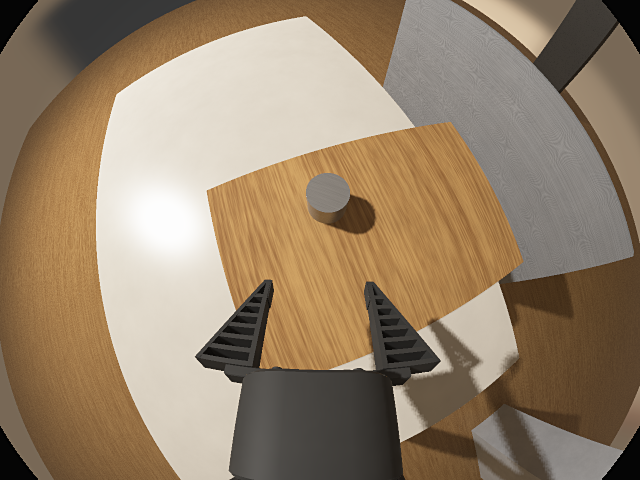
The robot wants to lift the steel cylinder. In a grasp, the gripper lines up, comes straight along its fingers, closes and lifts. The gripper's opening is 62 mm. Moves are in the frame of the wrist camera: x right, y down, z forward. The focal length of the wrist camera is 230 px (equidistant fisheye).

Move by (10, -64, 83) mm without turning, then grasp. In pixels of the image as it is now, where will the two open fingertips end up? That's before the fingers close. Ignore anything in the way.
(299, 207) and (359, 208)

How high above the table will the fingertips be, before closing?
30 mm

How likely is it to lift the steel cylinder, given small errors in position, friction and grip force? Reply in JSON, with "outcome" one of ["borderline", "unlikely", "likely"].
{"outcome": "borderline"}
